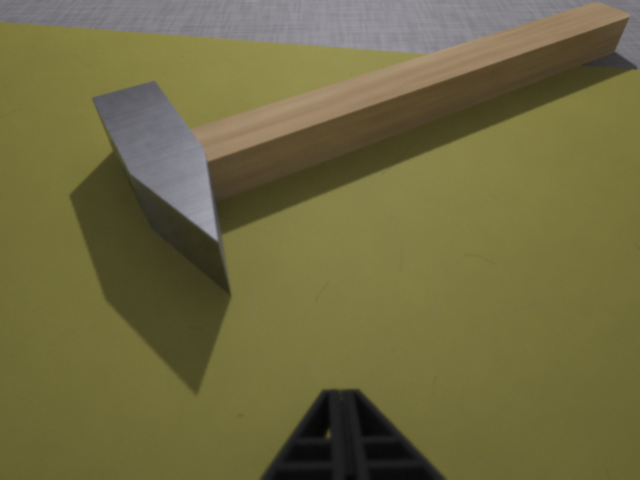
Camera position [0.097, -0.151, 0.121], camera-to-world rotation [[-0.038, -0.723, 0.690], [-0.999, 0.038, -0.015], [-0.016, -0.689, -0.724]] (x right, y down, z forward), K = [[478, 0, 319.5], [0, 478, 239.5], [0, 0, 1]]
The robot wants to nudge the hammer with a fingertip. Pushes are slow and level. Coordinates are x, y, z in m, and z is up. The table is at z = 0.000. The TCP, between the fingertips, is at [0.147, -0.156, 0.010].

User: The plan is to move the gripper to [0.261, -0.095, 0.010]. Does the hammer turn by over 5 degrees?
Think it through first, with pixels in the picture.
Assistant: The push goes from [340, 407] to [170, 140].
In the picture, it goes mostly up.
The center of mass is at [208, 152]. Projected to the push's height, it's at [209, 157].
The push's line passes left of the center of mass.
Pushing up, left of the center of mass, turns it clockwise.
Answer: Yes

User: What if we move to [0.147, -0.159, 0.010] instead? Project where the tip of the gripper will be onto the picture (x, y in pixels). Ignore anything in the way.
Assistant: [356, 406]

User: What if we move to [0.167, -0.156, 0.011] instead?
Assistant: [335, 332]
